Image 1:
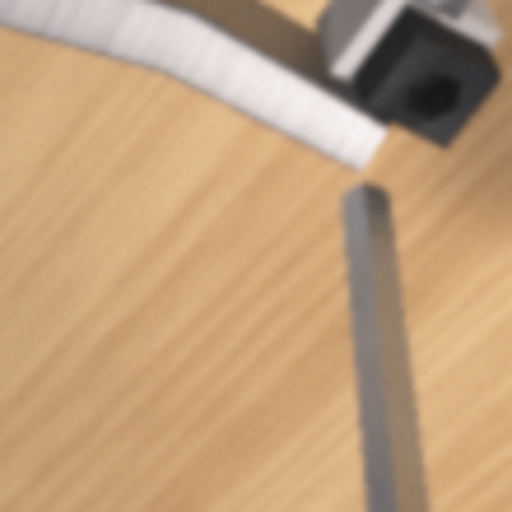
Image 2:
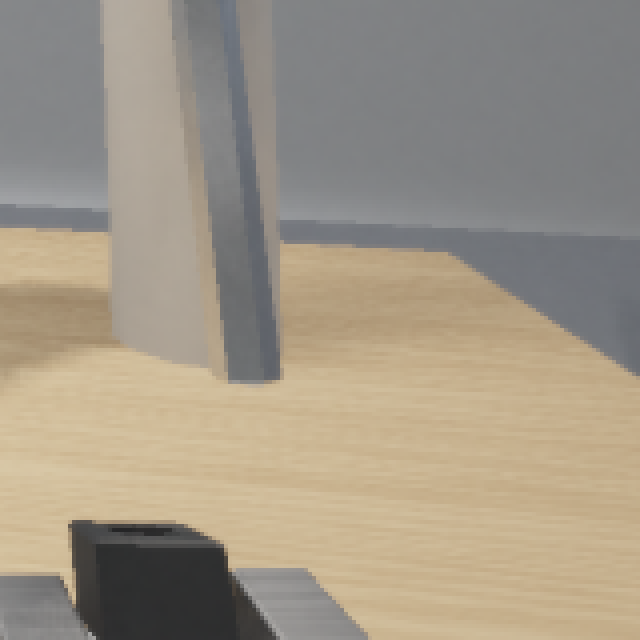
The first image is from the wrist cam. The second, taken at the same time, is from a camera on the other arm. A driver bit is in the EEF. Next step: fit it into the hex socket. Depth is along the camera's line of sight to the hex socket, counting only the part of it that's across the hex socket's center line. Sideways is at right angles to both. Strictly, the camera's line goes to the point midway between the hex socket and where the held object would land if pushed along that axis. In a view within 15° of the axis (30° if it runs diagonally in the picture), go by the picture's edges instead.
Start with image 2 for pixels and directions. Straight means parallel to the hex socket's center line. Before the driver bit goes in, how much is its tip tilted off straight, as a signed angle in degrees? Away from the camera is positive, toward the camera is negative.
+8.3°
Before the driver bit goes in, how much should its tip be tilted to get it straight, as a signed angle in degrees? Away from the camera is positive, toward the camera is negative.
-8.3°
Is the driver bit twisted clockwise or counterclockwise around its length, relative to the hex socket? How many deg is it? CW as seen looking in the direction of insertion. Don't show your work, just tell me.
Counterclockwise, 11.5°
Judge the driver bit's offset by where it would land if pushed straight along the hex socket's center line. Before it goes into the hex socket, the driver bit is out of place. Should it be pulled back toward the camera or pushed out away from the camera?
Pushed out
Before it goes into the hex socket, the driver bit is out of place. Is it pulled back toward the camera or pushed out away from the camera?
Pulled back
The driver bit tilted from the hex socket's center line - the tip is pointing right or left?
Left
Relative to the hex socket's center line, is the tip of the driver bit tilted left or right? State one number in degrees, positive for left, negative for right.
1.9
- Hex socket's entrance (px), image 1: (433, 96)
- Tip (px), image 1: (366, 202)
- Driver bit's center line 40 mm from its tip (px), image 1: (390, 427)
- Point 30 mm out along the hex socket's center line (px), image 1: (496, 253)
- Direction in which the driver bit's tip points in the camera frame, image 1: [0.13, -0.49, 0.86]
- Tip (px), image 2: (246, 380)
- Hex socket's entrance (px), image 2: (142, 530)
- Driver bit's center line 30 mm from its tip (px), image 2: (206, 41)
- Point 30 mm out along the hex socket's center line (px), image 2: (100, 185)
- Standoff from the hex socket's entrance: 12.5 mm
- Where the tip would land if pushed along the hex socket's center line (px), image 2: (271, 541)
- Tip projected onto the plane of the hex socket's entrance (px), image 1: (347, 140)
